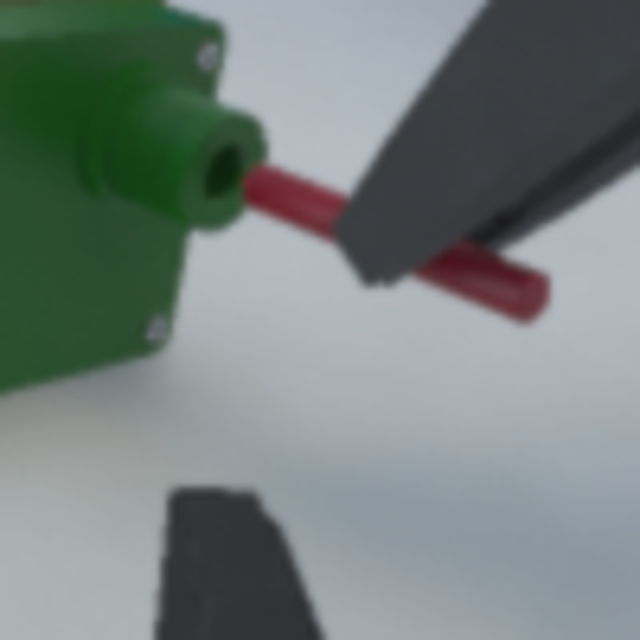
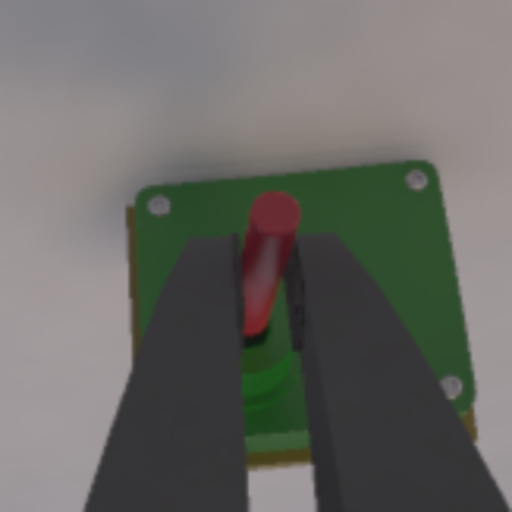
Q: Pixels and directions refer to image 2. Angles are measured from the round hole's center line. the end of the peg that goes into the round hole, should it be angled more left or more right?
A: right
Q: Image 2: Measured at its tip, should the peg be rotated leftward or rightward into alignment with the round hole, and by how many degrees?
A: Rightward, 4°
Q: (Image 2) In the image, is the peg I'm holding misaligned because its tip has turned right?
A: No
